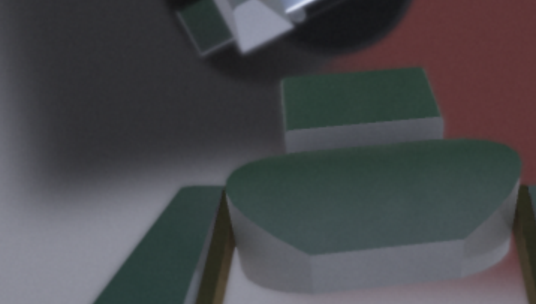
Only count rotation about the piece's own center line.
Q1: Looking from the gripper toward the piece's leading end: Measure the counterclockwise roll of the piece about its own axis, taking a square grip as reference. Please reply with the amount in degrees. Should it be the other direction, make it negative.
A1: 0.7
